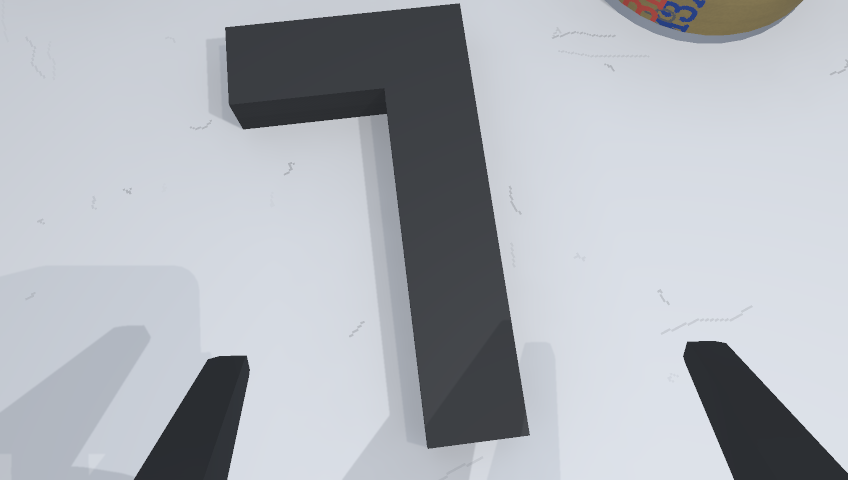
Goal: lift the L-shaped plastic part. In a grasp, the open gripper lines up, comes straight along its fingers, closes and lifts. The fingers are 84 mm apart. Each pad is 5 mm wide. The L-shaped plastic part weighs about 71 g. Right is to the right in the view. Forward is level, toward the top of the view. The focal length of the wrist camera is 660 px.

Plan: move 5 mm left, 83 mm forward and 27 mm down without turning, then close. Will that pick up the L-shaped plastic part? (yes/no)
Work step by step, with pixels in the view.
Open fingertips: (278, 56) and (594, 48)
Their height above the table: 39 mm
Way in: clear.
Between the pads: nothing. They close 27 mm to the side of it.
Answer: no

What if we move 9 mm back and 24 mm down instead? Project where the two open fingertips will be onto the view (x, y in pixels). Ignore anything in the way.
(272, 412) and (647, 400)

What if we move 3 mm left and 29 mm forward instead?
(244, 218) and (656, 207)

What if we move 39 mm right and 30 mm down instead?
(444, 375) and (798, 363)

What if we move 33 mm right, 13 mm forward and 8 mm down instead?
(420, 302) and (819, 291)
